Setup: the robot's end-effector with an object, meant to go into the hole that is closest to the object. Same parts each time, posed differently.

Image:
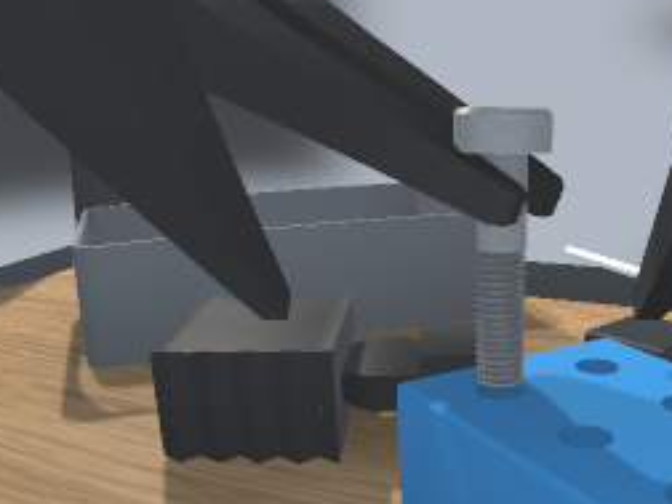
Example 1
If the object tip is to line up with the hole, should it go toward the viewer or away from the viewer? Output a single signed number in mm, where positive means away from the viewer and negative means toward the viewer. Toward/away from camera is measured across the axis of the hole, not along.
0
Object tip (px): (499, 379)
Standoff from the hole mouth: 2 mm

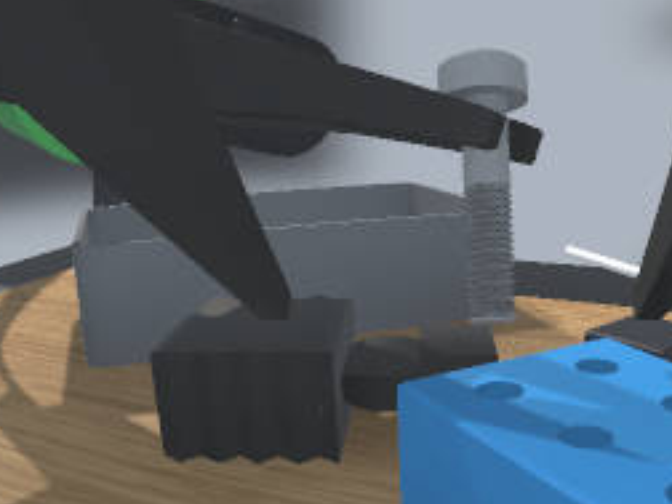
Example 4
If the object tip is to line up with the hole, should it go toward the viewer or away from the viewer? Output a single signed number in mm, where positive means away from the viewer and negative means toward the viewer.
0
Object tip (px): (493, 321)
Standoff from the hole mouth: 12 mm

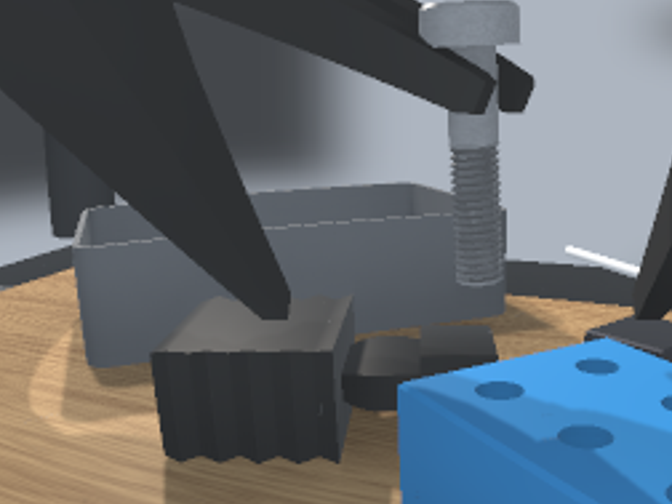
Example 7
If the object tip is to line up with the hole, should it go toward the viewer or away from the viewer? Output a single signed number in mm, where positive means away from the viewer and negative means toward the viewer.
-3
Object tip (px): (479, 279)
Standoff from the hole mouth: 18 mm

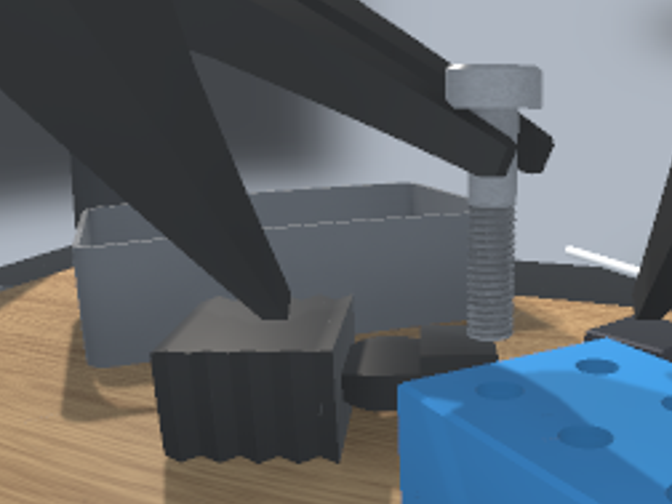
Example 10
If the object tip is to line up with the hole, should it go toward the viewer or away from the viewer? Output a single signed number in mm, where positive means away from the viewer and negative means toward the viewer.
-4
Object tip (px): (490, 334)
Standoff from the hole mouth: 9 mm

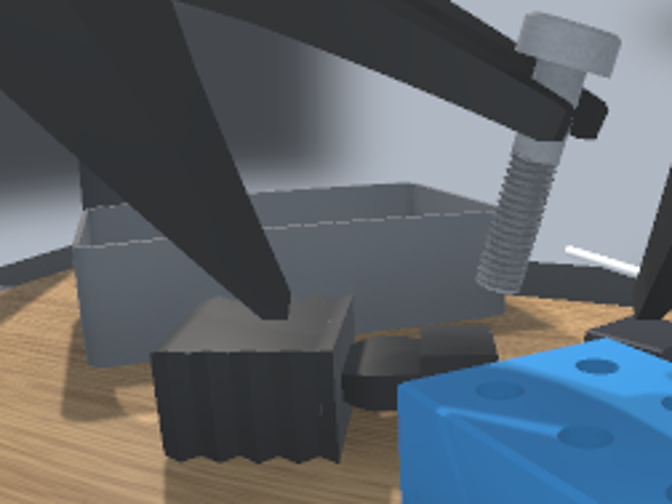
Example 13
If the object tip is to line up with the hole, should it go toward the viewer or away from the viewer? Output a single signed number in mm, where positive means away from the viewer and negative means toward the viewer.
-4
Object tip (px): (497, 285)
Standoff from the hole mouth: 17 mm

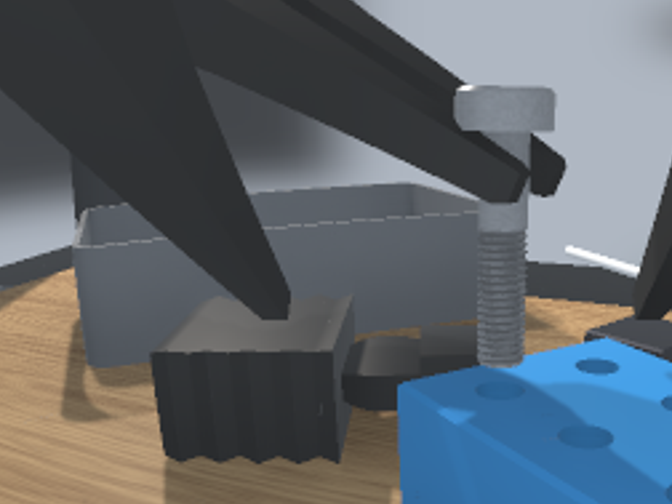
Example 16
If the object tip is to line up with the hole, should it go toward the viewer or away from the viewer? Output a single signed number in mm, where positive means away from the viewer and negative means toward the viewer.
0
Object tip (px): (500, 360)
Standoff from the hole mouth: 5 mm
